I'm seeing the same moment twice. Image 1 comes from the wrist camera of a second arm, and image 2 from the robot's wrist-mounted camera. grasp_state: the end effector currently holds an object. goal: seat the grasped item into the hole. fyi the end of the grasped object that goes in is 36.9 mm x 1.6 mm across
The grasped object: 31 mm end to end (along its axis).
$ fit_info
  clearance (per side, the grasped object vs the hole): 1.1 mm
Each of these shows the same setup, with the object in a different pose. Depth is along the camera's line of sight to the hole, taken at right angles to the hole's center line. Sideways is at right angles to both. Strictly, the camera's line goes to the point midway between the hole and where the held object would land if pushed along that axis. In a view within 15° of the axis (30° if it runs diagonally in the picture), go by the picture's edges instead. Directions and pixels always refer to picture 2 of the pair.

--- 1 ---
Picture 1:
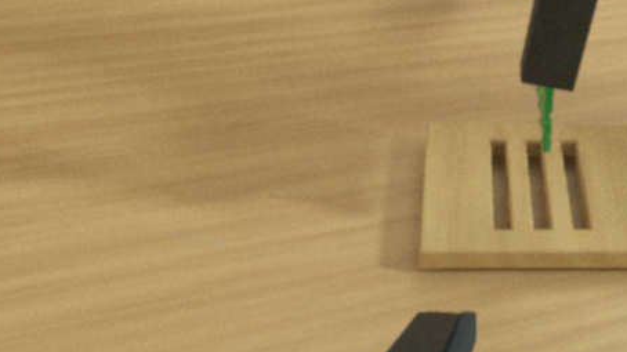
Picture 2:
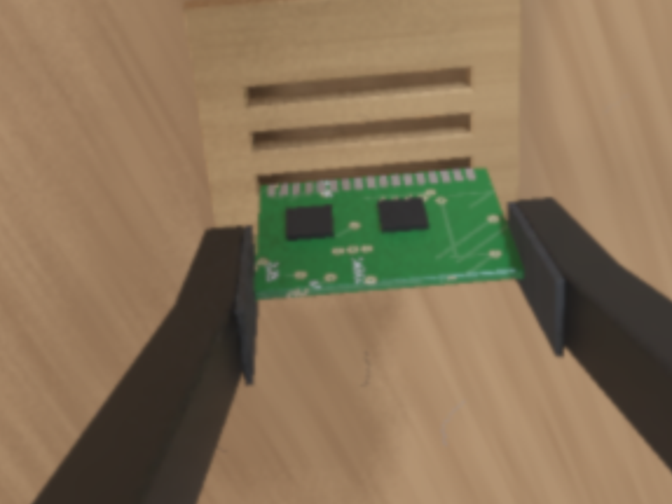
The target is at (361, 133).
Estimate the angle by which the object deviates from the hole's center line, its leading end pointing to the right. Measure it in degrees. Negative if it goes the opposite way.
0.1
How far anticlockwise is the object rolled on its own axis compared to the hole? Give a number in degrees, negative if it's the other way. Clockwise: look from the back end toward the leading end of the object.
0.0
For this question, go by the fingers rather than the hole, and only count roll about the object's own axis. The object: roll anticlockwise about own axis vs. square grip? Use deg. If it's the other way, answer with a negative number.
0.1
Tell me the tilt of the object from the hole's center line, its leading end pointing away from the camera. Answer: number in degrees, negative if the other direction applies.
0.1

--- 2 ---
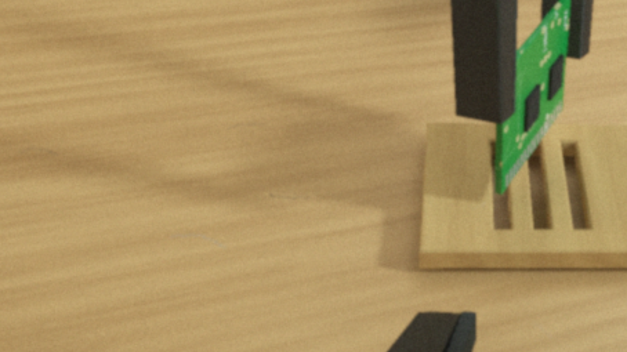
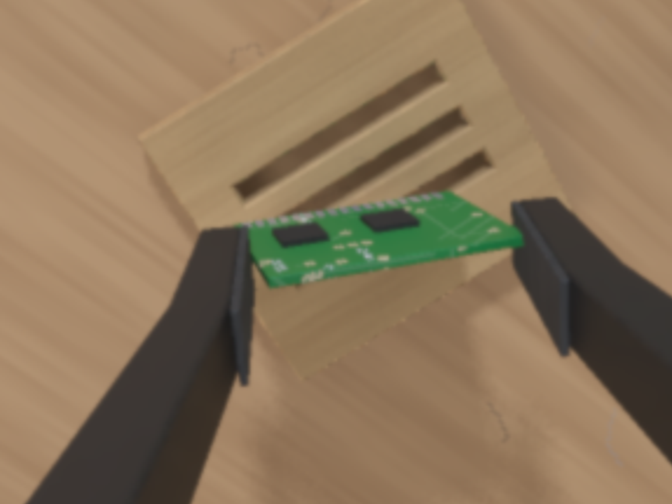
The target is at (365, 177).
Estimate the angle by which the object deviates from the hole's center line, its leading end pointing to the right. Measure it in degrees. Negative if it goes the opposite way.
-7.1
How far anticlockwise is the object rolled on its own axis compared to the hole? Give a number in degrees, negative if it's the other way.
-25.6
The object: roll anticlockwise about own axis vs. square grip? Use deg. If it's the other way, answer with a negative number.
0.6
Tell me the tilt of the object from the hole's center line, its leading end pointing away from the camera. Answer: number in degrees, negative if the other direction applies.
0.0

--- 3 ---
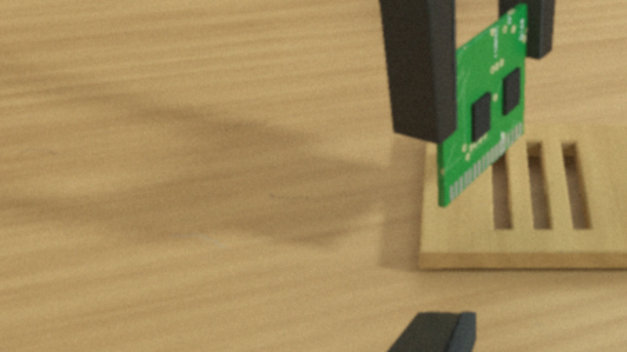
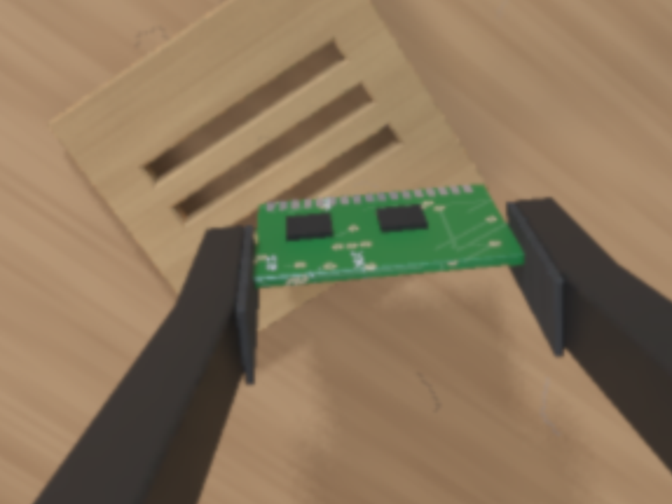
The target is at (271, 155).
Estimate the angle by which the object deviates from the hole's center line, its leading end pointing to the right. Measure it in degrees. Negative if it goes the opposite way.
0.8
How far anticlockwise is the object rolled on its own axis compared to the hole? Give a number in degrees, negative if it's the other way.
-28.3
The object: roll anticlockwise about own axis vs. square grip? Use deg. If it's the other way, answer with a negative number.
0.0
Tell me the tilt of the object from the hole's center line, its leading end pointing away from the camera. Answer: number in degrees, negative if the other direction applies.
-0.6

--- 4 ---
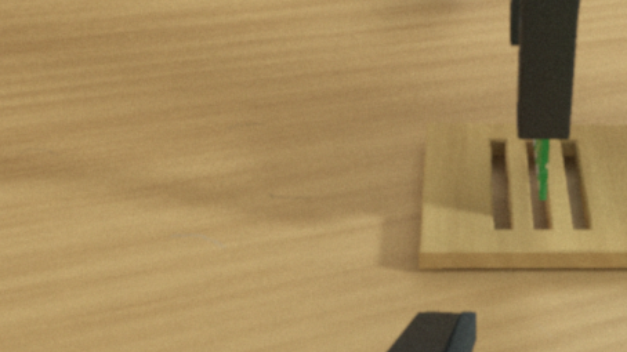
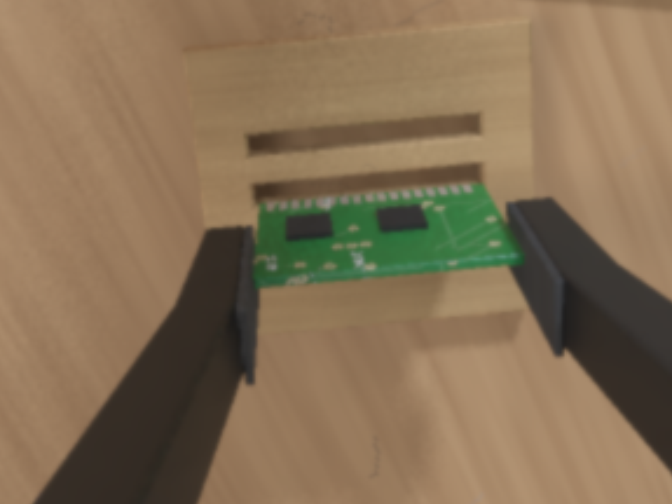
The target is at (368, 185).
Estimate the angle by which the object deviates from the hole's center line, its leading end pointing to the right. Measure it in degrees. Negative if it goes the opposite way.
0.0
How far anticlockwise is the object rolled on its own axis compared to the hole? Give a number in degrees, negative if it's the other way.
0.0
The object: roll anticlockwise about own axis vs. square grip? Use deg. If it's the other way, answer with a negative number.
0.0
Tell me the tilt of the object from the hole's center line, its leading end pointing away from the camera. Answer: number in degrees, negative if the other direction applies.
0.0
